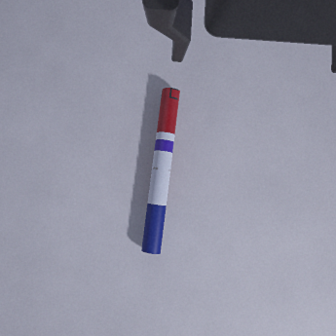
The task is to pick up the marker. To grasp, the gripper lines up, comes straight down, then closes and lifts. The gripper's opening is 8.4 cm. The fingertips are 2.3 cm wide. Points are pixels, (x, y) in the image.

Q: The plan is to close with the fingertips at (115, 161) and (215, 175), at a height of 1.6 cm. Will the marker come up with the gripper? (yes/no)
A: no
